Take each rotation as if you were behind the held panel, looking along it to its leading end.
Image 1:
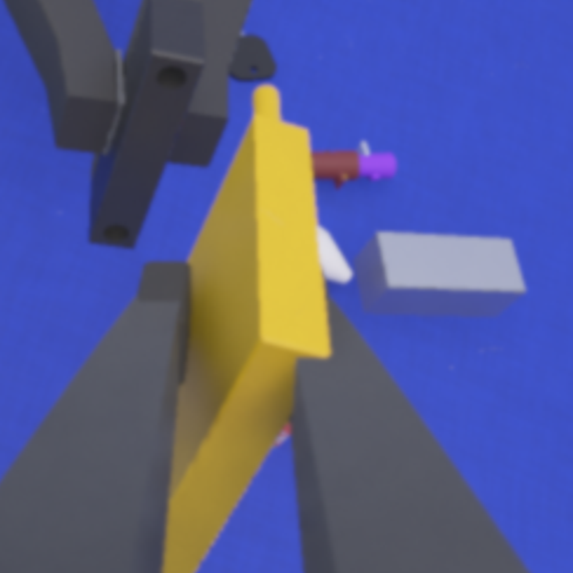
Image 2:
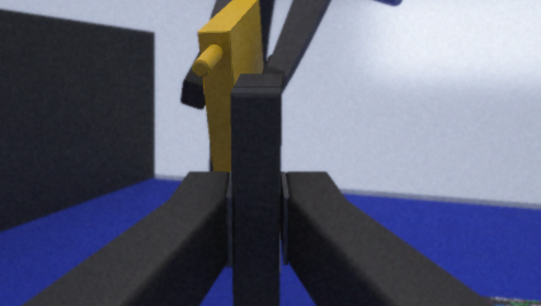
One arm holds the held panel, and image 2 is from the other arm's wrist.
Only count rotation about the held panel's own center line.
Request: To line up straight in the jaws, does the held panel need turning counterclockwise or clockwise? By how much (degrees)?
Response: Counterclockwise, 20°
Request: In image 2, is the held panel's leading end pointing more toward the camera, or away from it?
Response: Toward
